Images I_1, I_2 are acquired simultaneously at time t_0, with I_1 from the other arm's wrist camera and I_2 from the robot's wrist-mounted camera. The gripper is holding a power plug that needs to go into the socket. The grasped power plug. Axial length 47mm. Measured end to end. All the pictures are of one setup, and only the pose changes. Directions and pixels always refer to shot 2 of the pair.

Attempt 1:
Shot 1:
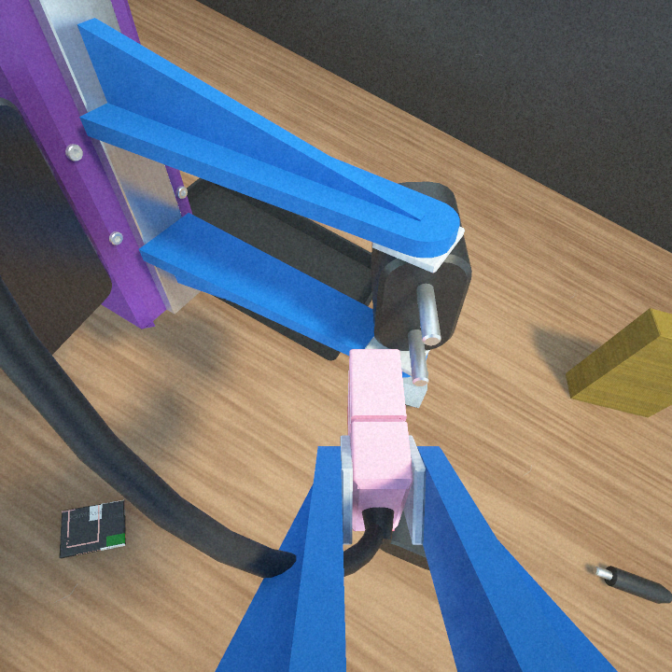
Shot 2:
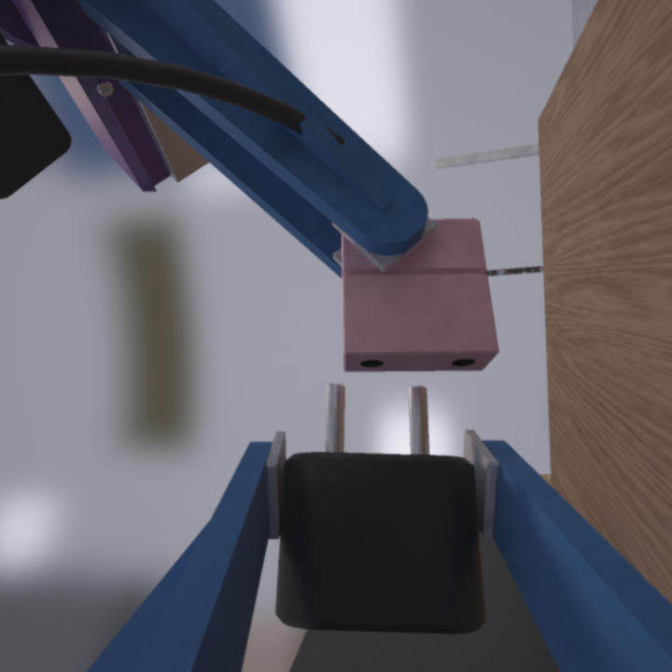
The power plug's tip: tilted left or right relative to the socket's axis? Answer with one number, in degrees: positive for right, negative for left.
2
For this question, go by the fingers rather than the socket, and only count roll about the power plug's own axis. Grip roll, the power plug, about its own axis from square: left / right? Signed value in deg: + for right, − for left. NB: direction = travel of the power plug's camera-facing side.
0
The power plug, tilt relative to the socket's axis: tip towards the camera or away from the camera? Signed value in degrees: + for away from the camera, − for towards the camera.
0
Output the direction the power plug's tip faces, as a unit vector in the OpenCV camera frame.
[0.03, -0.93, 0.37]

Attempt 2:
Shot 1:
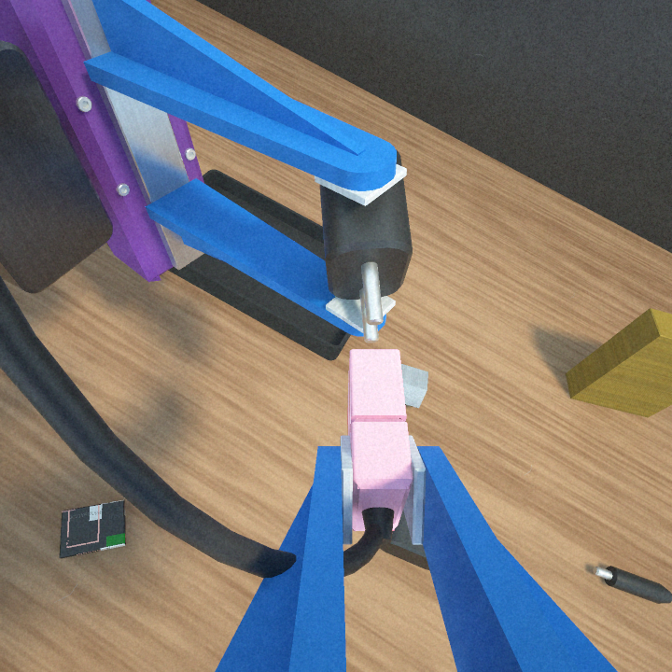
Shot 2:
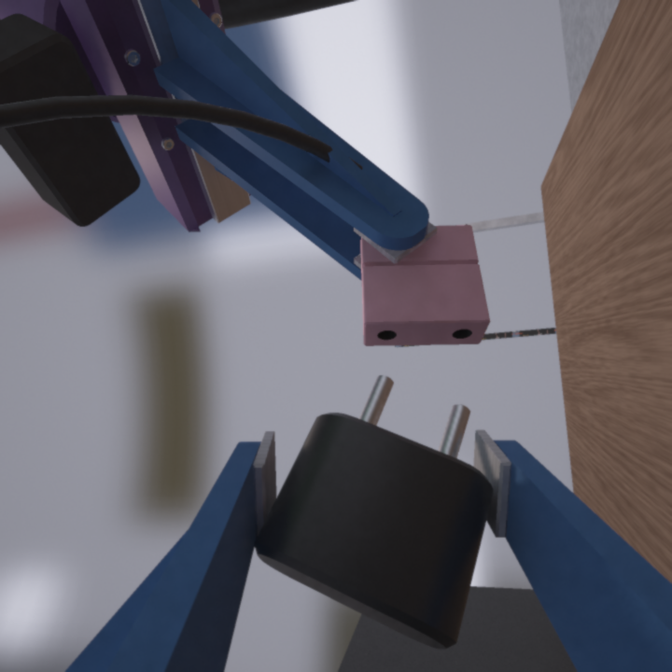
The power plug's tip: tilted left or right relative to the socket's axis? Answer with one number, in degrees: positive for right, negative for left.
22
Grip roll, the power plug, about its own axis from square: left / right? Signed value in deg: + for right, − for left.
1
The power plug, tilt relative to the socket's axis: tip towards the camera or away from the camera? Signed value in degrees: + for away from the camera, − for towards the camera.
9
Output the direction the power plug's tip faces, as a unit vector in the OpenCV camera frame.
[0.40, -0.76, 0.51]

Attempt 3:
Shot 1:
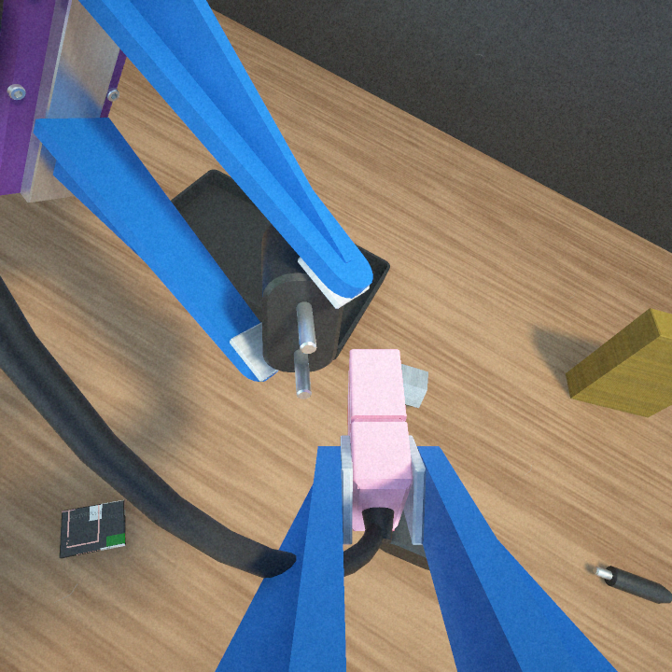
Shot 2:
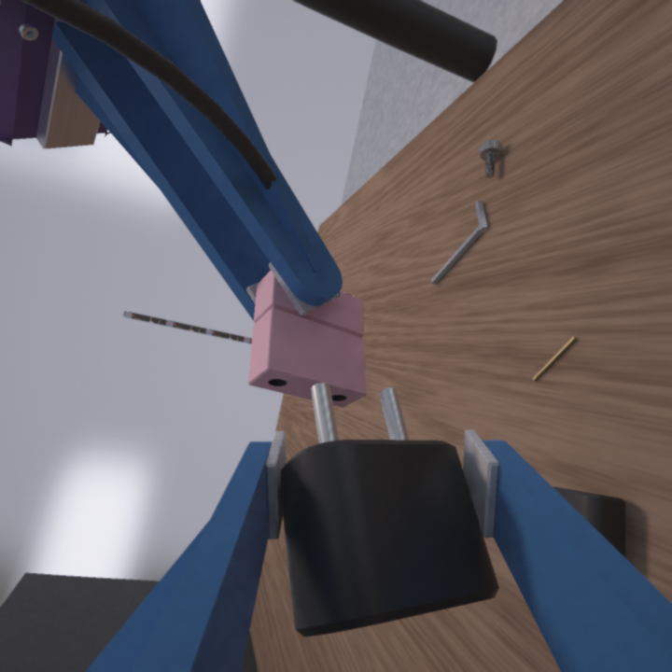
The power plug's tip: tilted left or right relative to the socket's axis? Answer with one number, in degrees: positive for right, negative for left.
-9
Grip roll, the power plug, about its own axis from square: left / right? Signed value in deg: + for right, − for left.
28
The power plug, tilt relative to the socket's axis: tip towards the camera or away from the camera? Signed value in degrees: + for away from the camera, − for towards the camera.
2
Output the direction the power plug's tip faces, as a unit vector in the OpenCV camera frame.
[-0.17, -0.85, 0.50]

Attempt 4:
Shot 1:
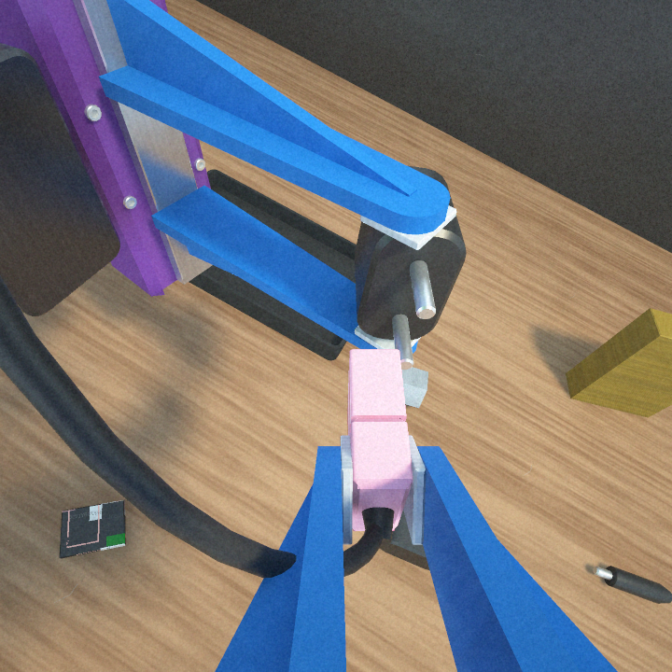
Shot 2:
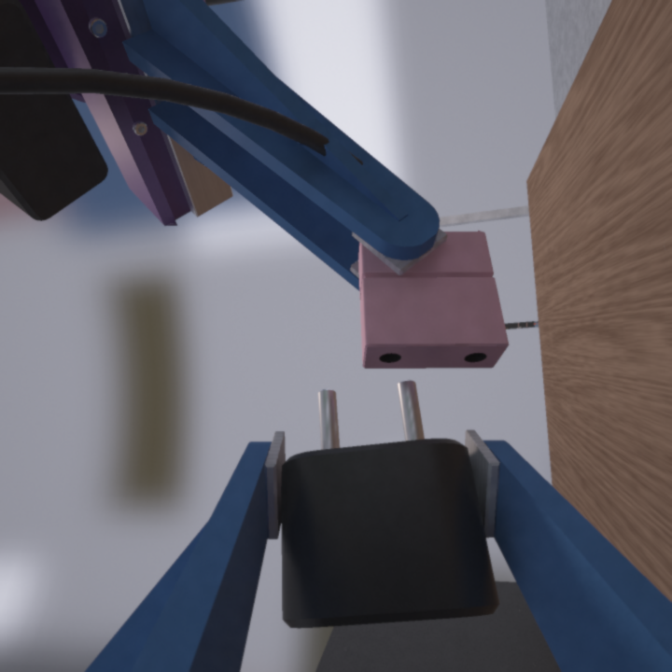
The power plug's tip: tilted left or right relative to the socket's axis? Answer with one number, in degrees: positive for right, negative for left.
-3
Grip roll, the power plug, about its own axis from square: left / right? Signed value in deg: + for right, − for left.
-8
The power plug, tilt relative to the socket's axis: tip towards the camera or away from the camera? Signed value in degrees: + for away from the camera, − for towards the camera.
-1
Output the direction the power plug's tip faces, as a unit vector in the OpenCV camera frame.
[-0.07, -0.87, 0.48]

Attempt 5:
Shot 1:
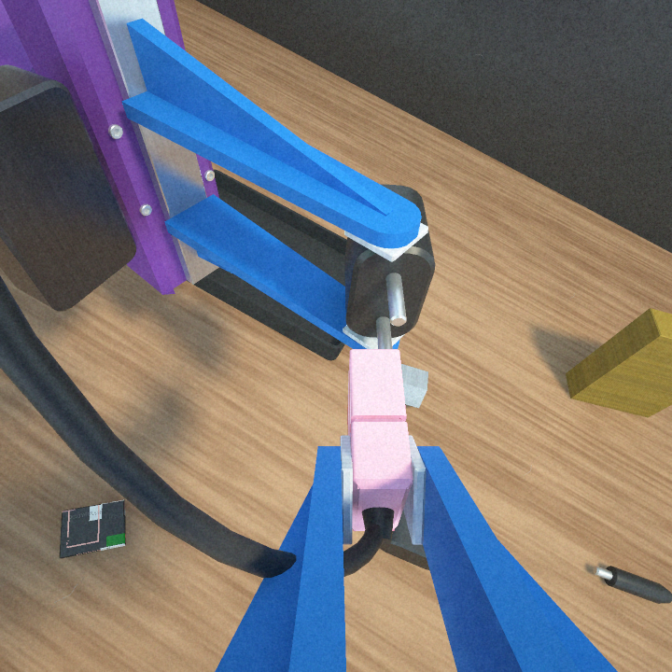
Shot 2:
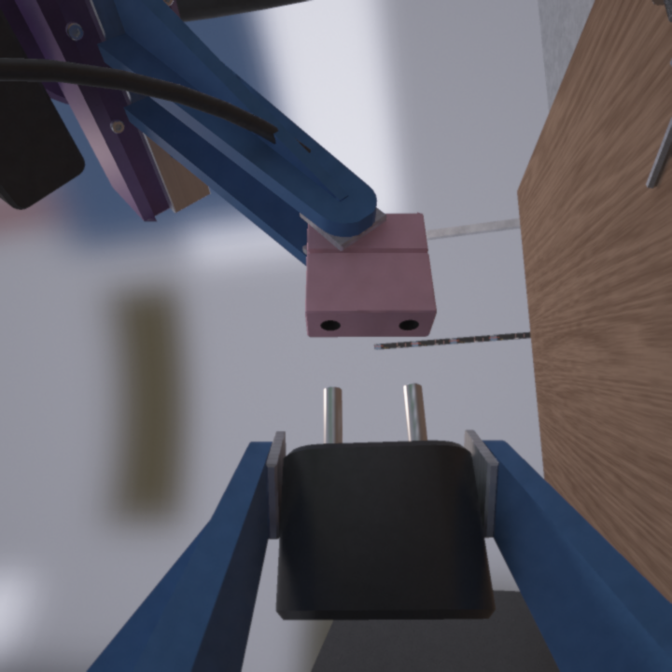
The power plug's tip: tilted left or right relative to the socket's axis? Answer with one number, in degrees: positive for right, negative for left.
0
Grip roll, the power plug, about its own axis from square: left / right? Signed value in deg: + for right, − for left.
-5
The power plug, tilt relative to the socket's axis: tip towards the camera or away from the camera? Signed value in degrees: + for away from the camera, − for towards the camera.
0
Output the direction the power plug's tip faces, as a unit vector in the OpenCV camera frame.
[-0.01, -0.86, 0.51]

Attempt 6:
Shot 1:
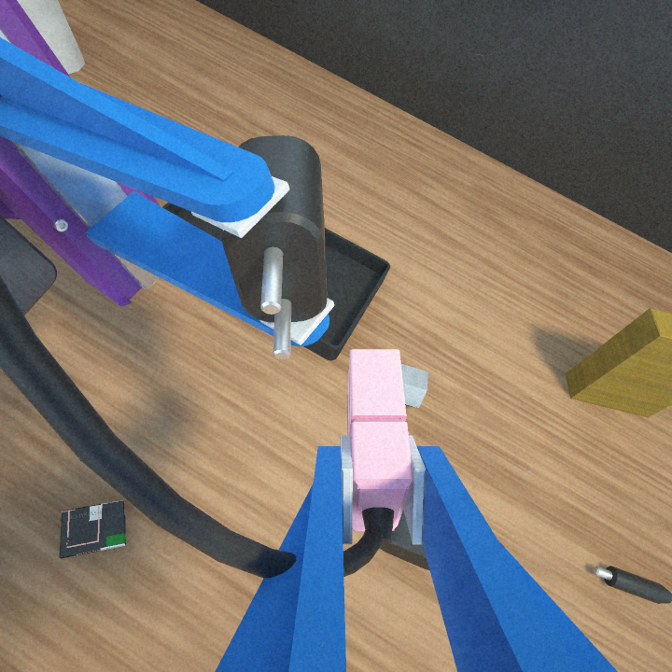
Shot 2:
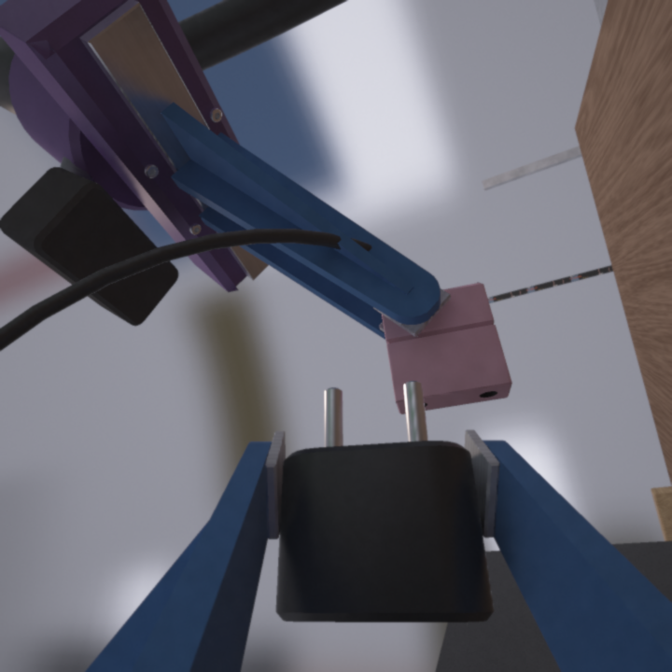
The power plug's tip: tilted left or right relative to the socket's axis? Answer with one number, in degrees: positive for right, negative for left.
5
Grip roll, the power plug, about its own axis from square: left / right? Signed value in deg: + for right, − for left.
-12
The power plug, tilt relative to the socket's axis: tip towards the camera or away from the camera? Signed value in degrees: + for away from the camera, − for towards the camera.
2
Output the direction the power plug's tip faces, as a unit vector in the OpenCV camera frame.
[-0.01, -0.87, 0.49]
